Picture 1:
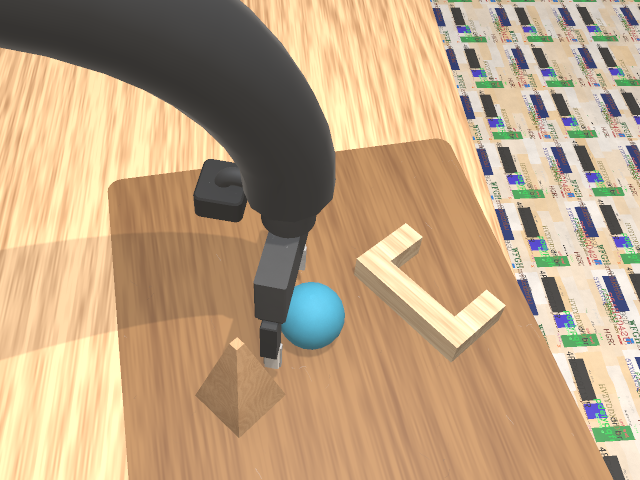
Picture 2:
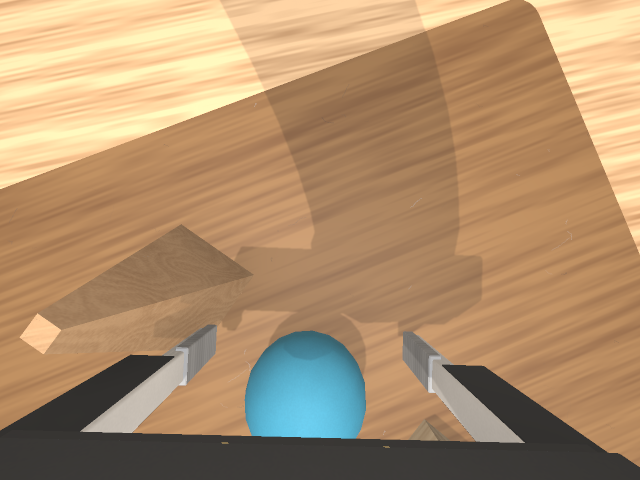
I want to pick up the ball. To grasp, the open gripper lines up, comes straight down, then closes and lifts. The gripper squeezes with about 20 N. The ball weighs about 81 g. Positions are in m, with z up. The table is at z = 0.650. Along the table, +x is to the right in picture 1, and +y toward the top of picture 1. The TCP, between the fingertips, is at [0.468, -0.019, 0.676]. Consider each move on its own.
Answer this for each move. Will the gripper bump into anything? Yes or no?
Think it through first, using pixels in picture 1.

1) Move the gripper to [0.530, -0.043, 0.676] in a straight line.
Path of the gripper's tip: [285, 312] to [350, 336]
Height above the table: 0.026 m to 0.026 m
Nothing is in the way.
Answer: No

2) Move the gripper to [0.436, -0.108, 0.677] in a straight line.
Path of the gripper's tip: [285, 312] to [246, 397]
Height above the table: 0.026 m to 0.027 m
After 0.004 m, a finger hits the pyramid at [262, 370].
Answer: Yes

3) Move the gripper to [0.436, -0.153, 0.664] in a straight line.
Path of the gripper's tip: [285, 312] to [243, 451]
Height above the table: 0.026 m to 0.014 m
After 0.004 m, a finger hits the pyramid at [263, 370].
Answer: Yes

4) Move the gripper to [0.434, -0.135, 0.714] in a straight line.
Path of the gripper's tip: [285, 312] to [241, 407]
Height above the table: 0.026 m to 0.064 m
After 0.006 m, a finger hits the pyramid at [262, 370].
Answer: Yes
